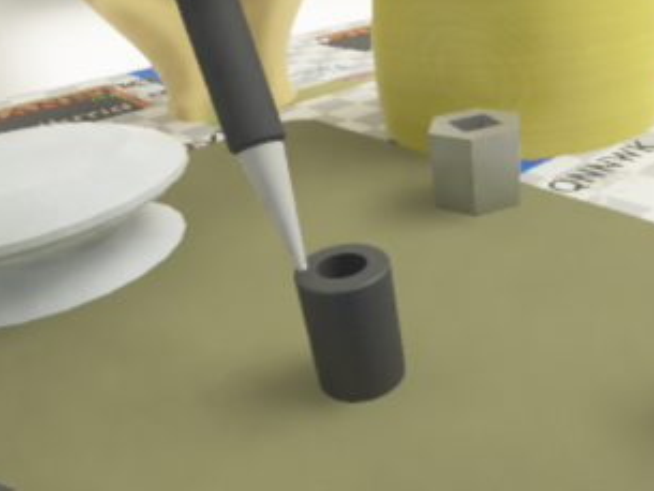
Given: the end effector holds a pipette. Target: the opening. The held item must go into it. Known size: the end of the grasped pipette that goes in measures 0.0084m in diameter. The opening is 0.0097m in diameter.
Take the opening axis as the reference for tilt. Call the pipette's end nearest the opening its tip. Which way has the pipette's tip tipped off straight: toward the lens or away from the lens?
Toward the lens, by 24.9°.

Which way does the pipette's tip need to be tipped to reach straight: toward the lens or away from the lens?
Away from the lens, by 24.9°.

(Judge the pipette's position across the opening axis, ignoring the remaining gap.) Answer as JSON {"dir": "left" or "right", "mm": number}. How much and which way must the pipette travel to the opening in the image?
{"dir": "right", "mm": 7.2}

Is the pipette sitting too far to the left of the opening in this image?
Yes

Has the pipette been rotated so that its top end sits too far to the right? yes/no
no
